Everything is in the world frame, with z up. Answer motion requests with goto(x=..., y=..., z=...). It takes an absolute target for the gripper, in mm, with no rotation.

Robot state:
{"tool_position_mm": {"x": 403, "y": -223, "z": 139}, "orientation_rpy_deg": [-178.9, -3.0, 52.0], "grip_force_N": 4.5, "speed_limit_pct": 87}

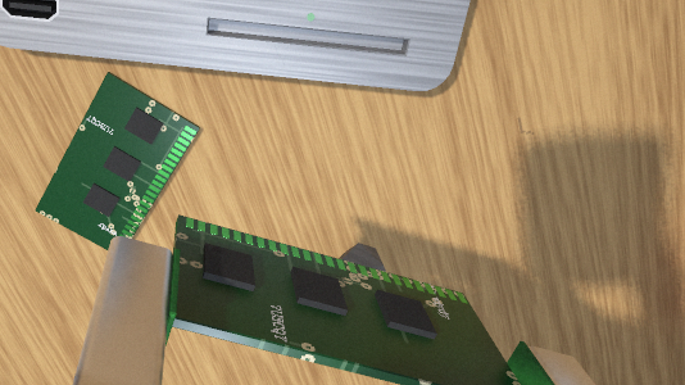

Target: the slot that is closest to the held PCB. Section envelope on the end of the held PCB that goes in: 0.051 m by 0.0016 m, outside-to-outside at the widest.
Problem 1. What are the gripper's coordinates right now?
{"x": 403, "y": -223, "z": 139}
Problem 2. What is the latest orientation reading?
[-178.9, -3.0, 52.0]
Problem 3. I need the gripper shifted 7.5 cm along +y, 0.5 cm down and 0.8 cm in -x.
goto(x=395, y=-148, z=134)
